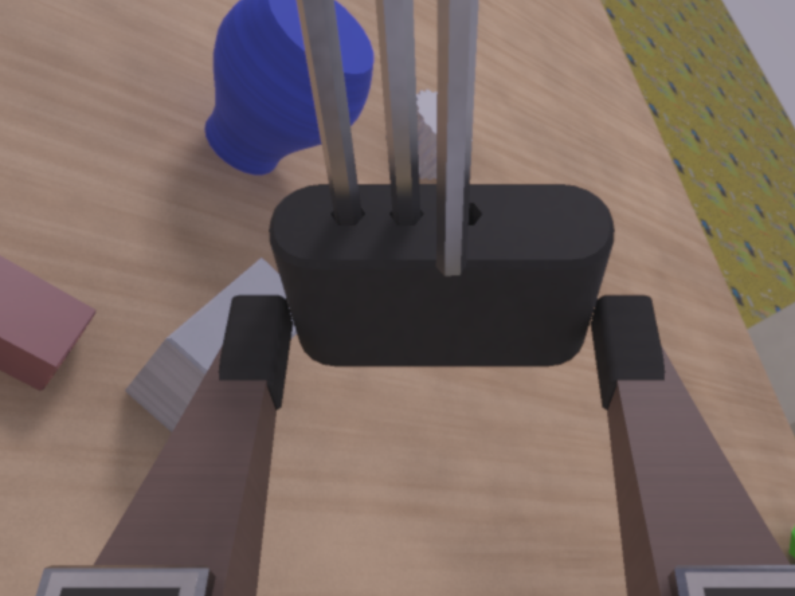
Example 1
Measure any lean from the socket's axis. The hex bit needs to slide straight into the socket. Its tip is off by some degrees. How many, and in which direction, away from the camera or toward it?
7 degrees, toward the camera.

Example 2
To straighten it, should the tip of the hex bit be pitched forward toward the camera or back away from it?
The tip should be pitched back away from the camera.

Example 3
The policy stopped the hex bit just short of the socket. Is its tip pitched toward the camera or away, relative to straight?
Its tip is pitched toward the camera.

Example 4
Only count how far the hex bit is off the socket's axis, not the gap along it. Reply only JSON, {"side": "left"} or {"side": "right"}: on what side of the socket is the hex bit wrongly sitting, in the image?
{"side": "left"}

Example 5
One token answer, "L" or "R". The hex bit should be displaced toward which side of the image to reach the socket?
R

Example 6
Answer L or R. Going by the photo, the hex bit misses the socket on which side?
L

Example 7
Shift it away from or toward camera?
Away
